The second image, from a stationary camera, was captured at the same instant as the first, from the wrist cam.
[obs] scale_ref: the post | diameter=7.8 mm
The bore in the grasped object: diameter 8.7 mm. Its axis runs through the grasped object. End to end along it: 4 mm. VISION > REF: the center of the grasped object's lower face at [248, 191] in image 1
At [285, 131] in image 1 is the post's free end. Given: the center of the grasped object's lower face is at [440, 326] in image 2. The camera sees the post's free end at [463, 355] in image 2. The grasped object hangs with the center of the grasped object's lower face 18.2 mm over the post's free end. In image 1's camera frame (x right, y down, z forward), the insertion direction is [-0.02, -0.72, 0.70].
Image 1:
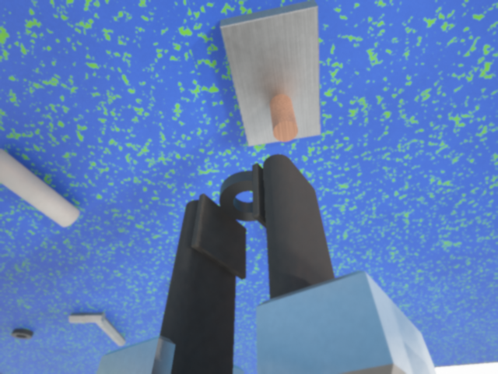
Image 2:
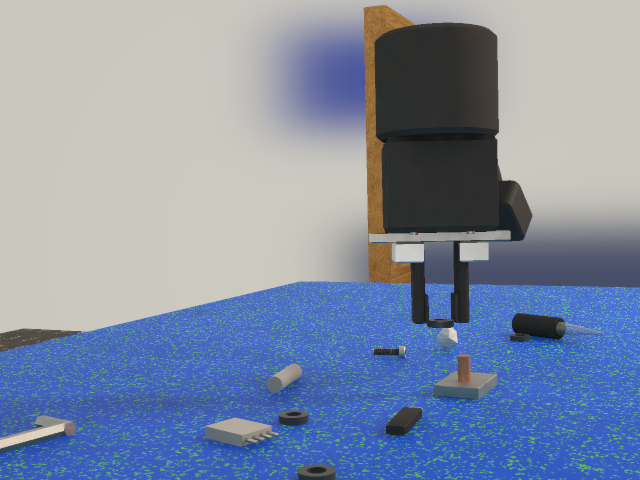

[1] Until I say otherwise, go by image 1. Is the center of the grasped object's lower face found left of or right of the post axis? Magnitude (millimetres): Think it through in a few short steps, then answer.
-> Leading end at [248, 191], post at [285, 131]
Gap along the axis ≈ 18.2 mm
Pushed straight on, it lands at [247, 151]
Its miss has a component of 39.8 px left
Scale that way ≈ 3.12 px/mm
Offset = 39.8 / 3.12 = 12.8 mm
=> 12.8 mm left

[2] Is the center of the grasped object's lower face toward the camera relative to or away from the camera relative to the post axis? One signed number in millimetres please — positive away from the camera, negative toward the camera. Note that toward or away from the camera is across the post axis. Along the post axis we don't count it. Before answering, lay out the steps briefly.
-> Image 1: leading end at [248, 191], post at [285, 131]
Image 2: leading end at [440, 326], post at [463, 355]
Let g be the gap along the axis, d the offset away from image 1's camera, and s the offset to the right in image 1
s ≈ -12.8 mm
In image 1 it looks 14.6 mm out along the axis: 0.59 g + 0.8 d + 0.09 s = 14.6
In image 2 it looks 17.6 mm out along the axis: 0.98 g - 0.17 d - 0.06 s = 17.6
Solving: g = 18.3 mm, d = 6.2 mm
=> 6.2
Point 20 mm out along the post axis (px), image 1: [293, 176]
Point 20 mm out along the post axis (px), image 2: [463, 323]
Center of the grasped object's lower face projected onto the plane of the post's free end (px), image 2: [440, 355]
